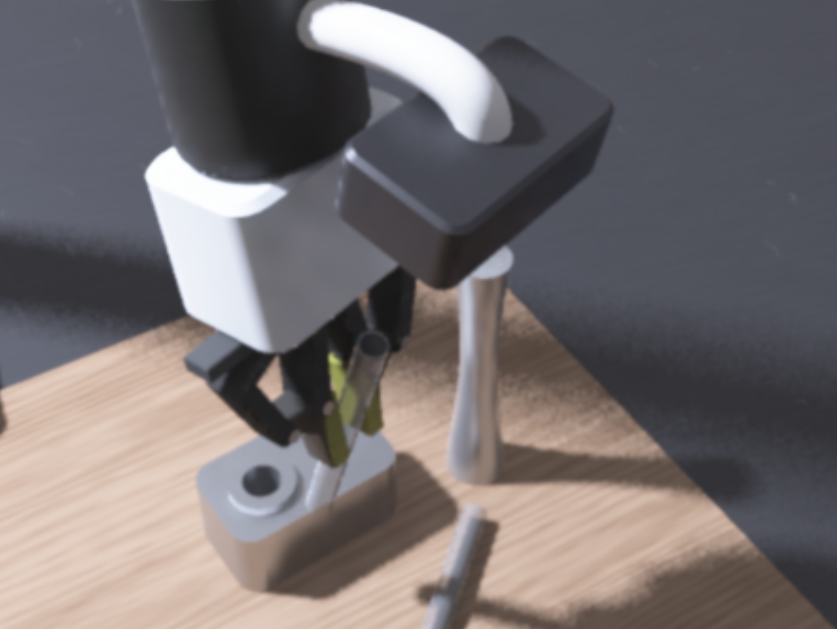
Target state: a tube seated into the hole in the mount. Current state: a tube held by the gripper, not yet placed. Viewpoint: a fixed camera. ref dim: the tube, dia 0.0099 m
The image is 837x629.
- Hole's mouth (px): [261, 480]
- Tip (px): [319, 503]
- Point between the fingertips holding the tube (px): [346, 439]
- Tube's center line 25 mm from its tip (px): [329, 472]
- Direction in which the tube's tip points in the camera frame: [-0.19, 0.62, 0.76]
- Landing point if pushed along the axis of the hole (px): [321, 524]
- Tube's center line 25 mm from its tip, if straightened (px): [315, 459]
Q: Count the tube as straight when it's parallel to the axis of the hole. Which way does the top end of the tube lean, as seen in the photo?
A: Right
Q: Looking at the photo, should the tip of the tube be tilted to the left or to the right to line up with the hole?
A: To the right.
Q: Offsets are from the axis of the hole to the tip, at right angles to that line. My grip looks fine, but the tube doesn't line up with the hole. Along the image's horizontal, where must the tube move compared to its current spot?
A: To the left of it.
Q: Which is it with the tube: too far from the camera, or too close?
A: Too close to the camera, 23.8 mm.
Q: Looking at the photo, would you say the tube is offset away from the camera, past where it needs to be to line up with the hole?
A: No
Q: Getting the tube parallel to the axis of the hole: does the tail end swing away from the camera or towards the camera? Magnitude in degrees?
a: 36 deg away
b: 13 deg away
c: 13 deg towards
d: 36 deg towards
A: b
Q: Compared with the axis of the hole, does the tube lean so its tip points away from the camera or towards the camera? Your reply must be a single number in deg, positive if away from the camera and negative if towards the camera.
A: 13
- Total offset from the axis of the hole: 31.5 mm
